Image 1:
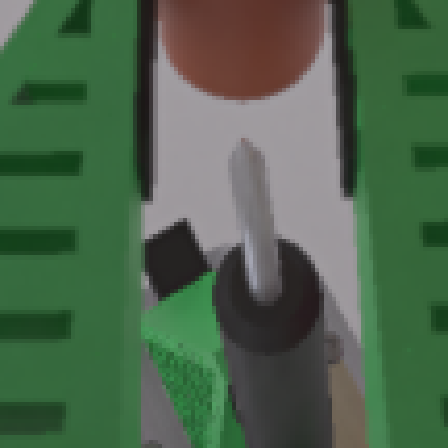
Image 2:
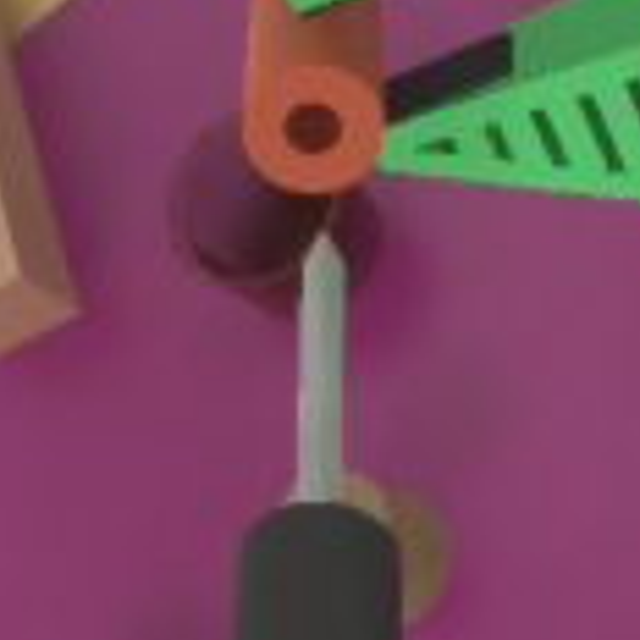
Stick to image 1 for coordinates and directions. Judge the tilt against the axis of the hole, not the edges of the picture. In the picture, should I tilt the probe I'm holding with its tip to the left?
No
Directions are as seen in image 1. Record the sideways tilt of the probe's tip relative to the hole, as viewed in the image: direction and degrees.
Left, 4°
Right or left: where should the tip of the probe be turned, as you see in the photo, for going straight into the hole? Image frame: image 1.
right
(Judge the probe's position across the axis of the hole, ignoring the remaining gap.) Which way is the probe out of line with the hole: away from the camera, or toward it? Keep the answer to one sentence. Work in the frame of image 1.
It is out of line toward the camera.
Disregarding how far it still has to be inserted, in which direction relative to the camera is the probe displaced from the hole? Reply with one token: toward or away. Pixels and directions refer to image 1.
toward
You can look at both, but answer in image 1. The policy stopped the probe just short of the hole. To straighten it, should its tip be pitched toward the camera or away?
Its tip should be pitched away from the camera.
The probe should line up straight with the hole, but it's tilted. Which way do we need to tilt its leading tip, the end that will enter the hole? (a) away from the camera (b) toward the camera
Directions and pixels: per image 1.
a
